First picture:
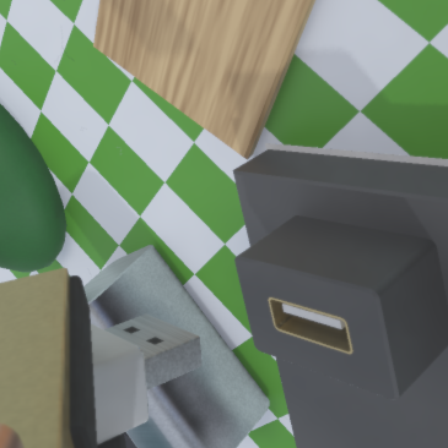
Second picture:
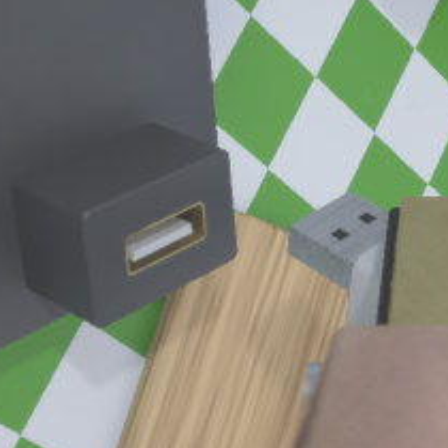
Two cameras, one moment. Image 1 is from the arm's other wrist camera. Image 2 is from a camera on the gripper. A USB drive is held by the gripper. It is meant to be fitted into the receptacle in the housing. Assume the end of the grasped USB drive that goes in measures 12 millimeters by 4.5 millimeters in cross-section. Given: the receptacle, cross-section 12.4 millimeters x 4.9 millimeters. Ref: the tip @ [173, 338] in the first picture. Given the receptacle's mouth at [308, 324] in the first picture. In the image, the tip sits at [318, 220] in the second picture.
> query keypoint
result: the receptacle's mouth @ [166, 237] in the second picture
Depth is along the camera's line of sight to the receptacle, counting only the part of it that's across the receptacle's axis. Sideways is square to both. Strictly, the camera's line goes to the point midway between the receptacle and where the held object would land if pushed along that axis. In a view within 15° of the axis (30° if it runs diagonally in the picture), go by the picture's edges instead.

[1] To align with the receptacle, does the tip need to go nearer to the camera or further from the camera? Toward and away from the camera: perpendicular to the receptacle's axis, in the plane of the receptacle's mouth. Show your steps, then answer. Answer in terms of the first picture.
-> The first picture: tip at [173, 338], receptacle at [308, 324]
The second picture: tip at [318, 220], receptacle at [166, 237]
Let g be the gap along the axis, d the offset away from the first picture's camera, and s the offset downward in the first picture
s ≈ -9.7 mm
In the first picture it looks 16.6 mm out along the axis: 0.76 g + 0.64 d + 0.03 s = 16.6
In the second picture it looks -10.1 mm across the axis (down is positive): -0.99 d - 0.15 s = -10.1
Solving: g = 12.4 mm, d = 11.7 mm
So: nearer
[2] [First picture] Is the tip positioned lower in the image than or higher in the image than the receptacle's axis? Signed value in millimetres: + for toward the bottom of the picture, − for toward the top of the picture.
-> -9.7
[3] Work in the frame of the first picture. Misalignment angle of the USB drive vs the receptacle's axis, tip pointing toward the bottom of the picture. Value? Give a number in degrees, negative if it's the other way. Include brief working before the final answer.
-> Tip at [173, 338]
10 mm back along its center line: [121, 359]
If it were straight, that would be at [125, 373]
The difference has a component of 13.7 px toward the top of the picture
At about 7.5 px/mm, that's 13.7 / 7.5 = 1.8 mm
Its back end leans asin(1.8 / 10) = 10° that way, so its tip points toward the bottom of the picture
So: 10
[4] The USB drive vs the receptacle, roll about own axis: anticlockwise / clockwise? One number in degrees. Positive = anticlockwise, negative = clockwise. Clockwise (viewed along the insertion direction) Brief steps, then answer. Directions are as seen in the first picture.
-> Across its tip, its midline runs from [172, 323] to [175, 353]
Matched to the receptacle, that would run from [172, 323] to [175, 353]
So it's rolled about 0°
So: 0
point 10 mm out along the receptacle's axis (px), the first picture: [265, 361]
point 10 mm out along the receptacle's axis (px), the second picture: [218, 262]
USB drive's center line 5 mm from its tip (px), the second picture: [347, 238]
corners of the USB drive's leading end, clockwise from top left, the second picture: [288, 224], [350, 189], [346, 217], [285, 253]
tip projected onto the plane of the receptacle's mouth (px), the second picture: [253, 194]
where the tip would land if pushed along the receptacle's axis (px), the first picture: [226, 299]
